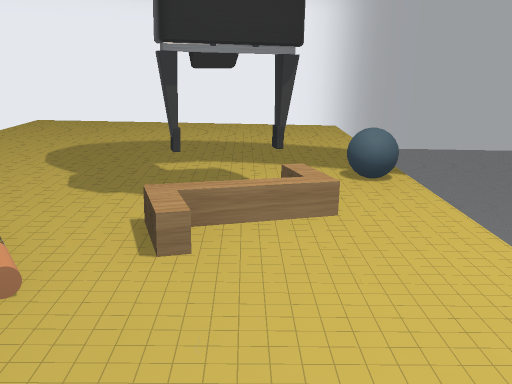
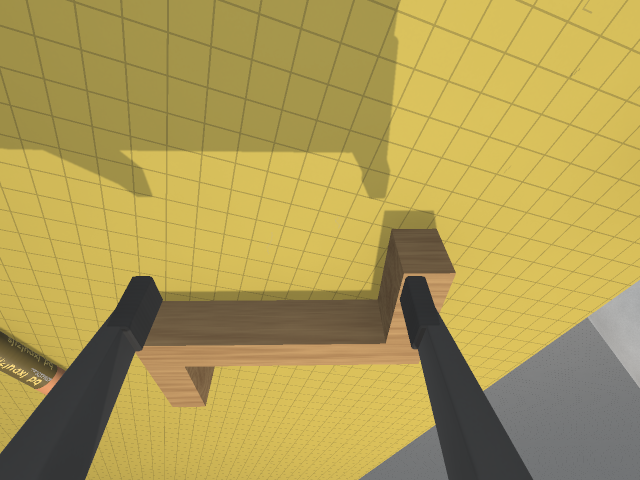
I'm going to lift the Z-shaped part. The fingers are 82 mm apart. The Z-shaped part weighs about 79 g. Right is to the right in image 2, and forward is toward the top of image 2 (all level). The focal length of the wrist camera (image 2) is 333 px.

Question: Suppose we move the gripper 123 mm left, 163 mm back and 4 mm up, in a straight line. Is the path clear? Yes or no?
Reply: Yes
